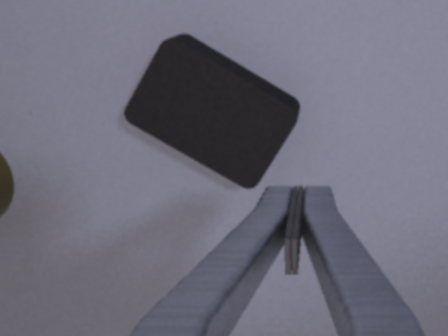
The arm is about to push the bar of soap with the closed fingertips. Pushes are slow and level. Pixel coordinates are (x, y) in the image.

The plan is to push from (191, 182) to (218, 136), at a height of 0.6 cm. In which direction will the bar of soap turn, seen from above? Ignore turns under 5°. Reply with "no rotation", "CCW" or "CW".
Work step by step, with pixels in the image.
In the image, it goes mostly up.
The center of mass is at (216, 110).
The push's line passes right of the center of mass.
Pushing up, right of the center of mass, turns it counterclockwise.
Answer: CCW
